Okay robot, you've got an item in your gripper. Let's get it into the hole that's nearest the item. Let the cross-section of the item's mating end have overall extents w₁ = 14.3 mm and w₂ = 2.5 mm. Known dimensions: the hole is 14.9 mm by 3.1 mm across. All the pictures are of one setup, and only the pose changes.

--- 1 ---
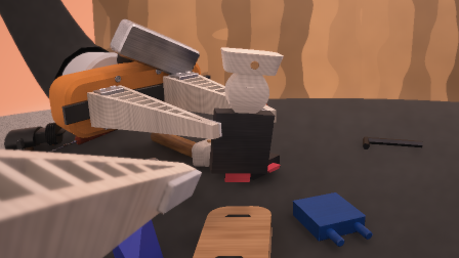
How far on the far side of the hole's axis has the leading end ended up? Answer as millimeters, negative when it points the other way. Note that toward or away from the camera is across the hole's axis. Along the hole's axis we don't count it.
5.3
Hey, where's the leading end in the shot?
x=236, y=181
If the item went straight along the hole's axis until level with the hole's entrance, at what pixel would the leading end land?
x=238, y=211

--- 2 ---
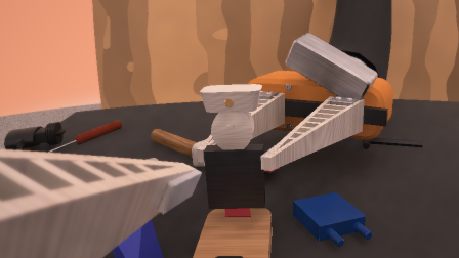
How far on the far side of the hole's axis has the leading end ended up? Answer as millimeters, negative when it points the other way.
-0.2
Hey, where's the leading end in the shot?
x=238, y=215
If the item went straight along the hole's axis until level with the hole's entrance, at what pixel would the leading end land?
x=238, y=215
